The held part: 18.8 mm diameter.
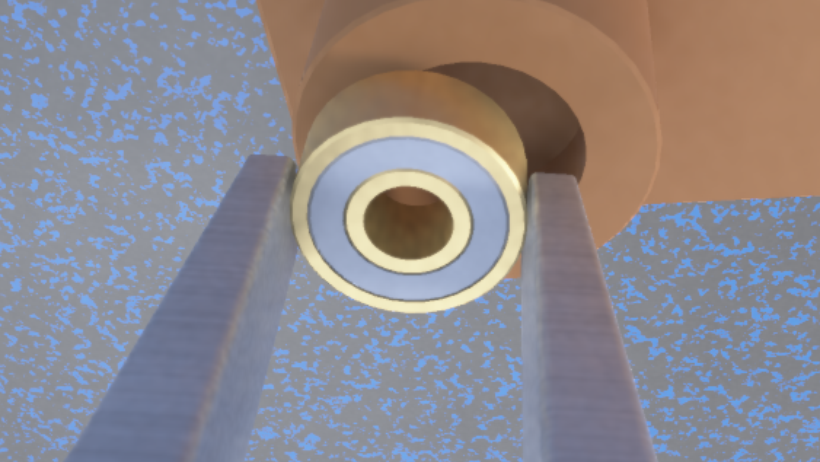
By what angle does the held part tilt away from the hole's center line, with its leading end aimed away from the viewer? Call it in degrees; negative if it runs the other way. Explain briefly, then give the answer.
If it were straight, the held part would be seen about 41° from end-on
It's seen about 33° from end-on
Its rear end leans 41 - 33 = 8° toward the viewer, so its leading end points away from the viewer
So: 8
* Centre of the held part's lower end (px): (415, 170)
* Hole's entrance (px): (475, 154)
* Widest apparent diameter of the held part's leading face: 223 px
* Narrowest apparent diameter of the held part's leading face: 187 px
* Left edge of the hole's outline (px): (365, 140)
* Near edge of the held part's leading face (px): (425, 71)
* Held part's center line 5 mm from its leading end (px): (411, 204)
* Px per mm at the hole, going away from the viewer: 9.0
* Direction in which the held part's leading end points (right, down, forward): [0.02, -0.60, 0.80]
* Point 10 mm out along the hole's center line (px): (467, 234)
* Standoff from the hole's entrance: 2.8 mm
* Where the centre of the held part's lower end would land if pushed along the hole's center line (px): (418, 149)
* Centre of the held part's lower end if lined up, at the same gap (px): (473, 176)
